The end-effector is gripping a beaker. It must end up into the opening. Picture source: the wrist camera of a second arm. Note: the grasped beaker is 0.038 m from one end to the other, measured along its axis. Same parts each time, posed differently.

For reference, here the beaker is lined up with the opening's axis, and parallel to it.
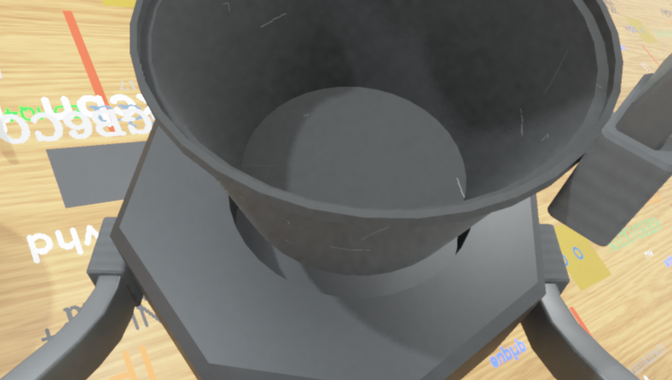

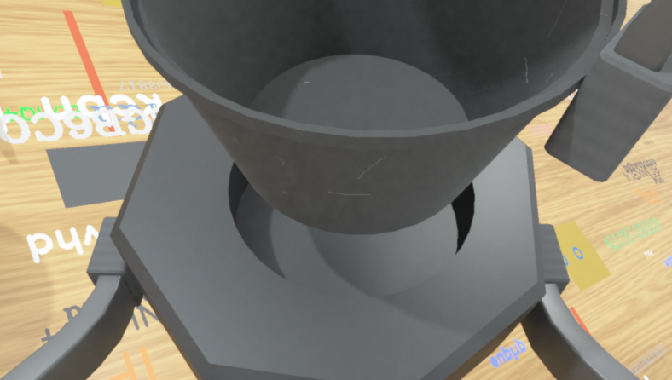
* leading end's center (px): [355, 134]
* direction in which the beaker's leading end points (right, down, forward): [0.02, 0.57, 0.82]

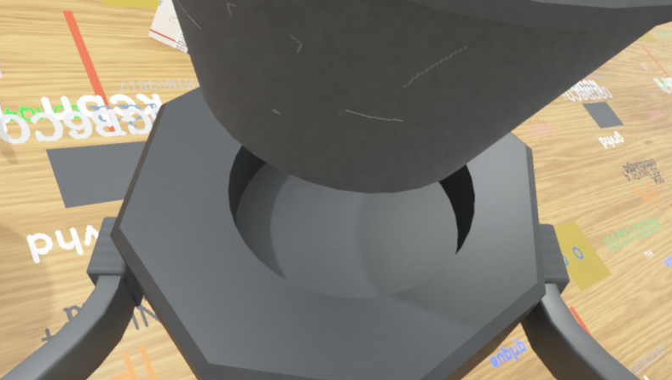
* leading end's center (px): [346, 74]
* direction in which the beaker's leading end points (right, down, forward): [-0.20, 0.57, 0.80]

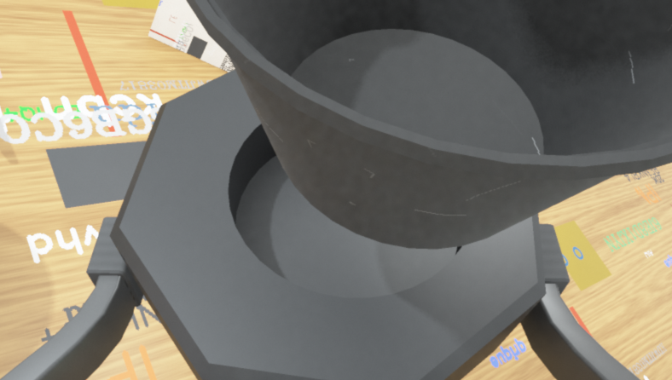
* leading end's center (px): [410, 125]
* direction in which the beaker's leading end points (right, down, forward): [-0.07, 0.51, 0.86]

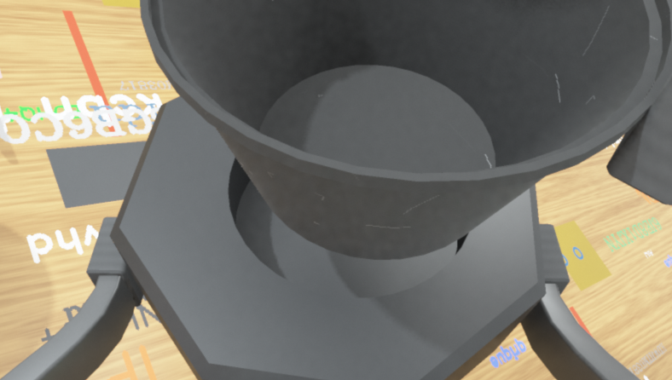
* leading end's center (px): [374, 150]
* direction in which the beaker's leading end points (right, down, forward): [-0.01, 0.55, 0.83]

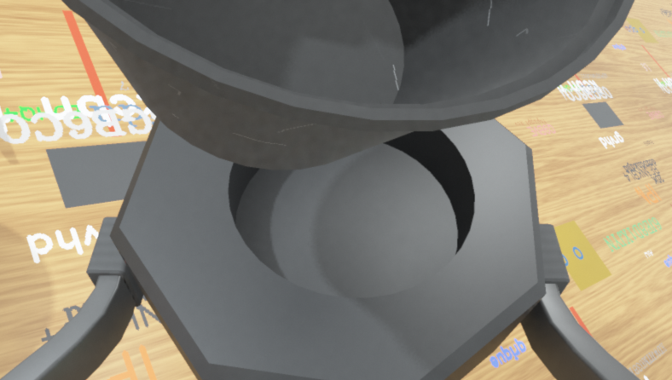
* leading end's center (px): [270, 33]
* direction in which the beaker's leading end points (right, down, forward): [-0.26, 0.32, 0.91]

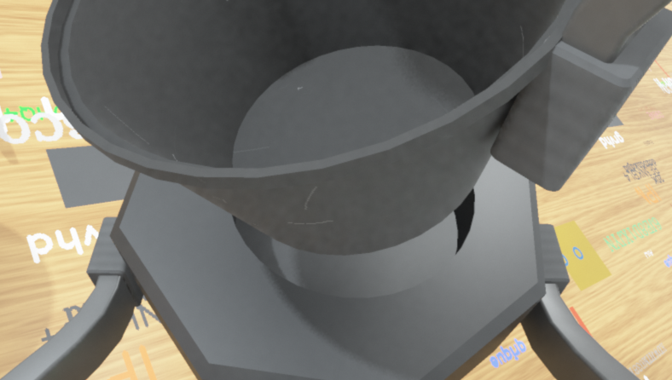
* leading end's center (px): [352, 138]
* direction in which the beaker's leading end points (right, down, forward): [0.24, 0.53, 0.82]

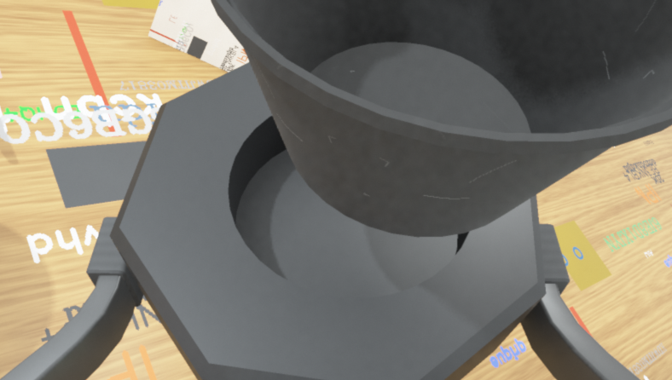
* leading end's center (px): [409, 128]
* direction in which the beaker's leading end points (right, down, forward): [-0.06, 0.55, 0.84]
